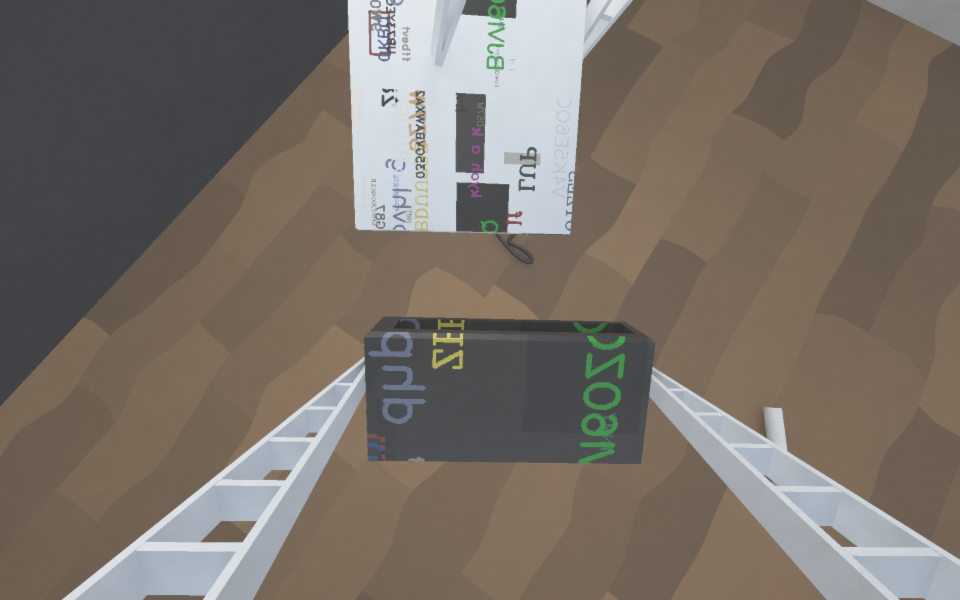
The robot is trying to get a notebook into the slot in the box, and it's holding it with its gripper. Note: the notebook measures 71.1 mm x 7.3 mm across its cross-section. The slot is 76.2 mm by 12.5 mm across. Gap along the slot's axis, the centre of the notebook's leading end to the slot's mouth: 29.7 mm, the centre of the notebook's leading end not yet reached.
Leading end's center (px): [464, 232]
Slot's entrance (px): [513, 325]
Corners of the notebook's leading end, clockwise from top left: [355, 229], [360, 229], [563, 234], [570, 235]
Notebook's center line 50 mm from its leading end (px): [467, 71]
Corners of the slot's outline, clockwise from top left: [400, 318], [620, 323], [635, 333], [392, 328]
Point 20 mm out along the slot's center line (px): [515, 265]
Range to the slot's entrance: 12.9 cm
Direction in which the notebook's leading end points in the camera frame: [-0.03, 0.98, 0.19]
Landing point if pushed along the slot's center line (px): [463, 317]
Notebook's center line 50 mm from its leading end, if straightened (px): [467, 71]

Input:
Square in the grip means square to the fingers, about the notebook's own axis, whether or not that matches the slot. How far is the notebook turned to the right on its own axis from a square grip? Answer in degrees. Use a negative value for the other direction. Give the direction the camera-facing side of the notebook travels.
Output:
-26

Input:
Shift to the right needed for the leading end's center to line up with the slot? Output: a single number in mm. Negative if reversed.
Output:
17

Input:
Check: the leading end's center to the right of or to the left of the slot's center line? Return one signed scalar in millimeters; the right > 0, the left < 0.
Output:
-17

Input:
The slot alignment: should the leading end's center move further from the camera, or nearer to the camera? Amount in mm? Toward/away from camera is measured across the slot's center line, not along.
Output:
Nearer, 10 mm

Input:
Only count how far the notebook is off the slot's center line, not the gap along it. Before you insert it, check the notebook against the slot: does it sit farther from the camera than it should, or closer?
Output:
Farther

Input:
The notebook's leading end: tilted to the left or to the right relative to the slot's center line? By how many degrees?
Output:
0°

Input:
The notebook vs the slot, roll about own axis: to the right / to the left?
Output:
Right
